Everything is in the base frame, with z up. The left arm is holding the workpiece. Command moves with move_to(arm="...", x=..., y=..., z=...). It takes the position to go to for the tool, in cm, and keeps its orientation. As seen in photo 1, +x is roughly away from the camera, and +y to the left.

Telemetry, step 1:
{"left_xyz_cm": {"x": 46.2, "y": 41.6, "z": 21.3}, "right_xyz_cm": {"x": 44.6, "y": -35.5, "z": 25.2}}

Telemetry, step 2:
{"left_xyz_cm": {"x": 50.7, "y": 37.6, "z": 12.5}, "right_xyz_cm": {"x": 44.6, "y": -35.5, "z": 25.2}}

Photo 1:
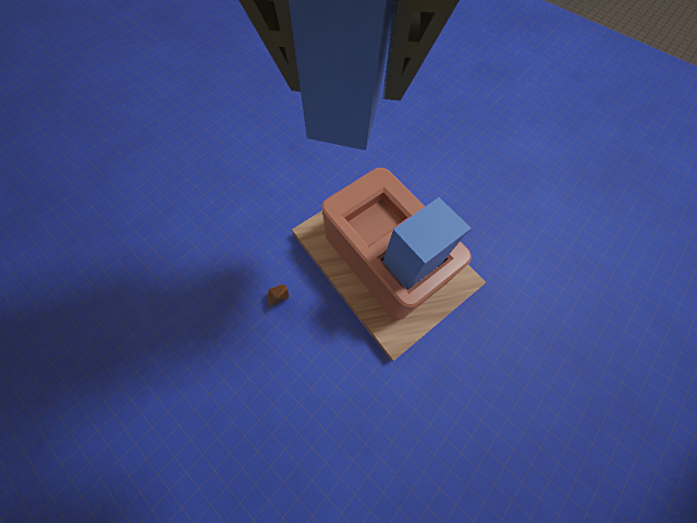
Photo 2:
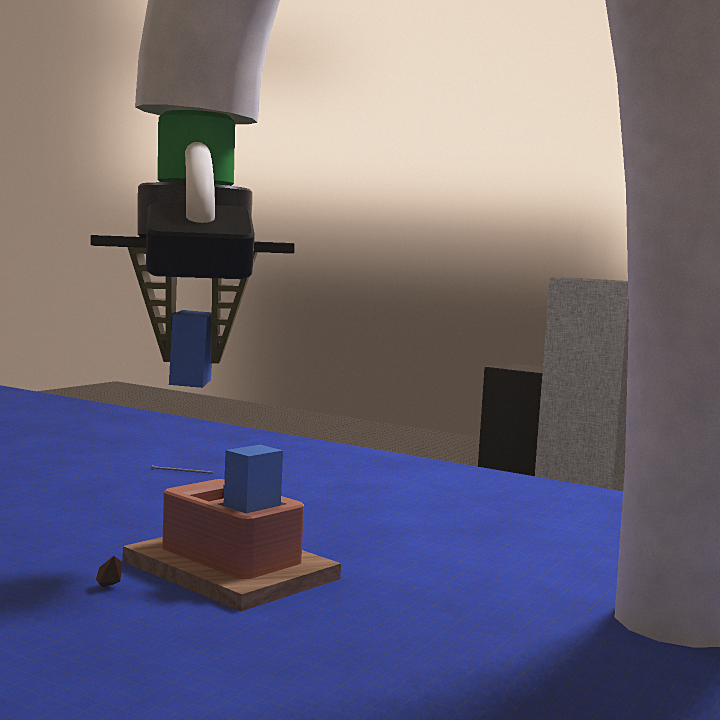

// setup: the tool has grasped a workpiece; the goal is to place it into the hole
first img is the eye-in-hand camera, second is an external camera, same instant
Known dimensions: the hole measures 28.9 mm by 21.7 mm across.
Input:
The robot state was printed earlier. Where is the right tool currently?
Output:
{"x": 44.6, "y": -35.5, "z": 25.2}

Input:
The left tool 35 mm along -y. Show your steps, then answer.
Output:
Now at {"x": 50.7, "y": 37.6, "z": 12.5}
Move by {"x": 0.0, "y": -3.5, "z": 0.0}
x: 50.7 + 0.0 = 50.7
y: 37.6 - 3.5 = 34.1
z: 12.5 + 0.0 = 12.5
Answer: move_to(arm="left", x=50.7, y=34.1, z=12.5)

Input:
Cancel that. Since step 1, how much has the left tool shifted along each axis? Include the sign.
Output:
{"x": 4.5, "y": -4.0, "z": -8.8}

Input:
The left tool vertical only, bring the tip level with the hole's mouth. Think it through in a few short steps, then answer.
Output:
Now at {"x": 50.7, "y": 37.6, "z": 12.5}
Move by {"x": 0.0, "y": 0.0, "z": -6.7}
x: 50.7 + 0.0 = 50.7
y: 37.6 + 0.0 = 37.6
z: 12.5 - 6.7 = 5.8
Answer: move_to(arm="left", x=50.7, y=37.6, z=5.8)
